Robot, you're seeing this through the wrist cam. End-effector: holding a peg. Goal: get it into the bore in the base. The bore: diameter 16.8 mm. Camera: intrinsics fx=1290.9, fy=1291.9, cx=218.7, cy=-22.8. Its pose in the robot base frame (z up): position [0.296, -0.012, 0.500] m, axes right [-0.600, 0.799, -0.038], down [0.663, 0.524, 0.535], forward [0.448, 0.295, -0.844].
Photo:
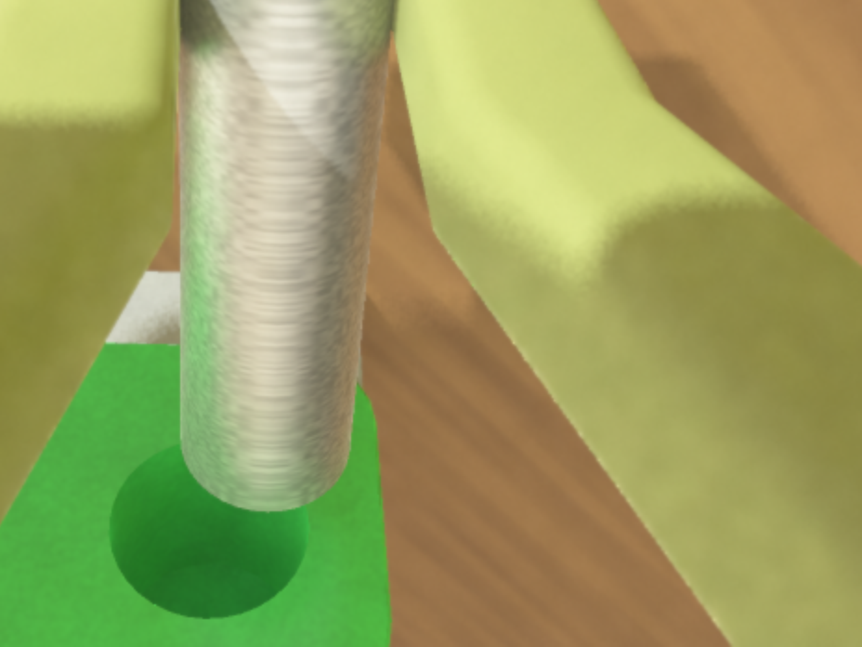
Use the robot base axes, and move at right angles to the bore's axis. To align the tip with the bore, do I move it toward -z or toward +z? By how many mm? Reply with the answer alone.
+z, 2.1 mm
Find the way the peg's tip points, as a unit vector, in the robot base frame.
[0.81, 0.59, 0.02]
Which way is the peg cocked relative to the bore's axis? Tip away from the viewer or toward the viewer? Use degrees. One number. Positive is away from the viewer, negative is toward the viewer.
-1
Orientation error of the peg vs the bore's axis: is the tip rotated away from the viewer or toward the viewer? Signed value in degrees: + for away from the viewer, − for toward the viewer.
-1
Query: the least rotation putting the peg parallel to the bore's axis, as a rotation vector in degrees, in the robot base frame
[-1, 1, 1]
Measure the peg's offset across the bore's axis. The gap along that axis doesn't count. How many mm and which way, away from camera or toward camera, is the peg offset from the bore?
2.0 mm away from the camera.
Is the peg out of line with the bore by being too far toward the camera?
No
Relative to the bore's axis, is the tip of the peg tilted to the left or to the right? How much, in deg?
left, 1°
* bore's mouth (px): (209, 523)
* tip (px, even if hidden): (264, 446)
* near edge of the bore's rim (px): (206, 618)
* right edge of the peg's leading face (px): (335, 448)
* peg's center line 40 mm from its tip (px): (284, 44)
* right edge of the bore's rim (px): (308, 525)
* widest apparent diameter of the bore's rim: 199 px
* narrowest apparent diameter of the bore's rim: 178 px
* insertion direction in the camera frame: [0.00, 0.84, 0.54]
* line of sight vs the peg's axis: 39°
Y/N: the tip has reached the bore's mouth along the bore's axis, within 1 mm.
no
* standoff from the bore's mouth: 7.5 mm
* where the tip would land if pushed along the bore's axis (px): (263, 503)
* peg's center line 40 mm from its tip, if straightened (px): (276, 50)
